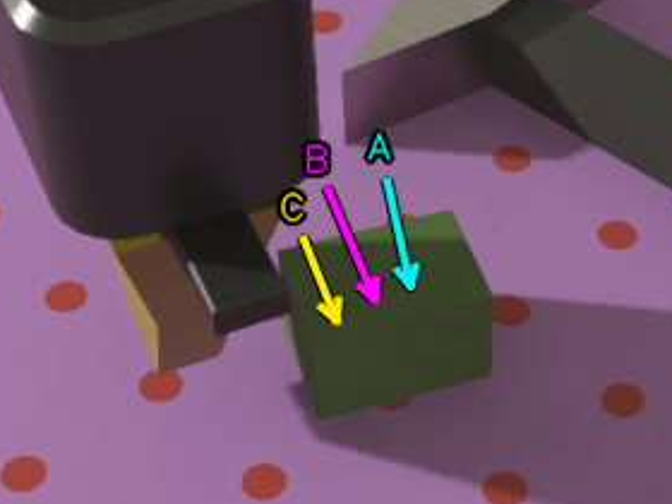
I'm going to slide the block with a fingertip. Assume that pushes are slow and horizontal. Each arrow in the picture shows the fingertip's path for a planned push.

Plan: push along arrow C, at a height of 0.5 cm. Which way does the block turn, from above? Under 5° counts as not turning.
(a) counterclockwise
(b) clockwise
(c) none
a
